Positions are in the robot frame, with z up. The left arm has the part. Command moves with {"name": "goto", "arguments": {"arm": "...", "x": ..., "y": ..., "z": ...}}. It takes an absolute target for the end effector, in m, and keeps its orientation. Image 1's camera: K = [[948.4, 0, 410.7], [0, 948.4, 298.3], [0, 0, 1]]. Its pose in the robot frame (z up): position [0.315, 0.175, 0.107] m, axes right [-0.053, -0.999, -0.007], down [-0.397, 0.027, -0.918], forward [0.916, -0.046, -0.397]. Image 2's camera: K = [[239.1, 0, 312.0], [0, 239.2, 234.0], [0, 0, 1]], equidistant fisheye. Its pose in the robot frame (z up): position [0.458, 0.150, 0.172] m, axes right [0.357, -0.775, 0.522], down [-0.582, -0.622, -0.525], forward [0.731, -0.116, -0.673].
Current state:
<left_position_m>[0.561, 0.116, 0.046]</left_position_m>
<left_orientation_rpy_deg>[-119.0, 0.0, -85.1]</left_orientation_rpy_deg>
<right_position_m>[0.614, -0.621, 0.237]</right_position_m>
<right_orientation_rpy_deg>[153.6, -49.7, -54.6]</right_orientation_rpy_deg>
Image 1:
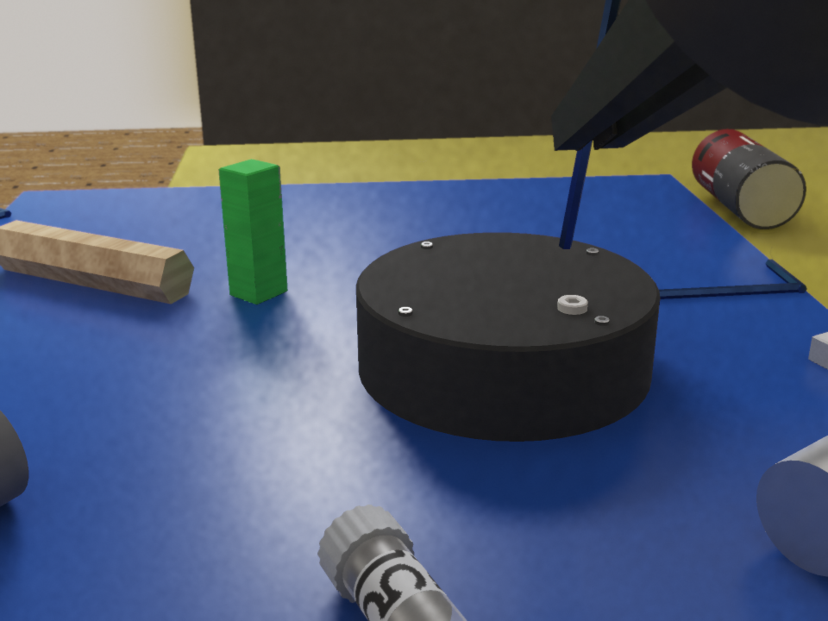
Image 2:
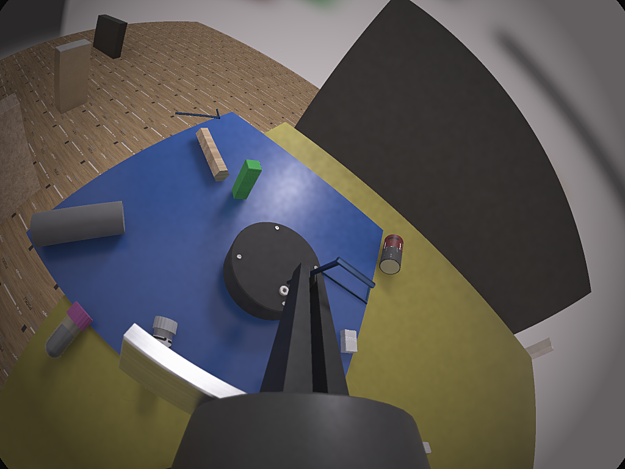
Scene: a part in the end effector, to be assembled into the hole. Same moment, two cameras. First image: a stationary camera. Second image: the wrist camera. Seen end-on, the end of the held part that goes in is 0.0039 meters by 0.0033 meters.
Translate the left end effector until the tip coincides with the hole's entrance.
{"name": "goto", "arguments": {"arm": "left", "x": 0.565, "y": 0.112, "z": 0.027}}
